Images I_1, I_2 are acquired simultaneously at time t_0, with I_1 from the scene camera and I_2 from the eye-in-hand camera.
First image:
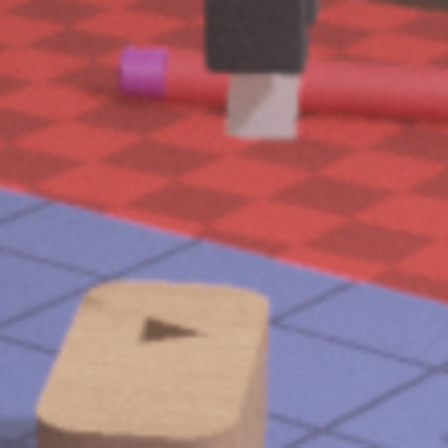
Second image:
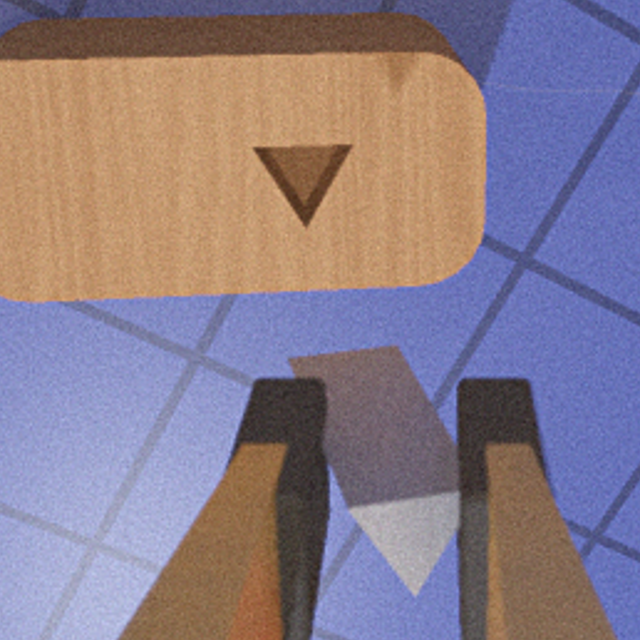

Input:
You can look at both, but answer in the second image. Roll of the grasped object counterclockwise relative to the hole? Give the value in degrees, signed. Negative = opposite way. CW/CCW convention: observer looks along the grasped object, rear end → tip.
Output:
0
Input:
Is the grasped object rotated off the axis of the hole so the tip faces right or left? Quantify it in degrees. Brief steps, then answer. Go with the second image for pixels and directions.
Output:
Tip at [343, 380]
30 mm back along its center line: [408, 517]
If it were straight, that would be at [359, 513]
The difference has a component of 49.0 px right
At about 10.13 px/mm, that's 49.0 / 10.13 = 4.8 mm
Its rear end leans asin(4.8 / 30) = 9° that way, so its tip points left
=> 9 degrees left
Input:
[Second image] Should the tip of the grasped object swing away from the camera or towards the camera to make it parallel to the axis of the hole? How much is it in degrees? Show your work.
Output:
Tip at [343, 380]
30 mm back along its center line: [408, 517]
If it were straight, that would be at [359, 513]
The difference has a component of 12.1 px away from the camera
At about 8.7 px/mm, that's 12.1 / 8.7 = 1.4 mm
Its rear end leans asin(1.4 / 30) = 3° that way, so its tip points towards the camera
=> 3 degrees away
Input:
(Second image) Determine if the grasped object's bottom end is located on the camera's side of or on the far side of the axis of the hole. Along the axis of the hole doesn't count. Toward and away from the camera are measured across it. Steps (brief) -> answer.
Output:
The second image: tip at [343, 380], hole at [304, 174]
The first image: tip at [251, 133], hole at [163, 331]
Let g be the gap along the axis, d the offset away from the second image's camera, and s the offset to the right in the second image
s ≈ 2.4 mm
In the second image it looks 24.8 mm out along the axis: 0.28 g + 0.96 d - 0.02 s = 24.8
In the first image it looks 34.8 mm out along the axis: 0.94 g - 0.02 d + 0.35 s = 34.8
Solving: g = 36.5 mm, d = 15.3 mm
=> Far side
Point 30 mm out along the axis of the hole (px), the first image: [165, 170]
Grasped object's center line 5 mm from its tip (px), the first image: [253, 104]
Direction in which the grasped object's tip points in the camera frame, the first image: [-0.08, 0.94, 0.32]
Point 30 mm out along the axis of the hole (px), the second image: [309, 245]
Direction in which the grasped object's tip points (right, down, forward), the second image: [-0.28, -0.40, 0.87]
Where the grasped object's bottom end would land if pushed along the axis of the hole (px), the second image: [330, 271]
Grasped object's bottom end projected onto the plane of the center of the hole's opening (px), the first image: [246, 330]
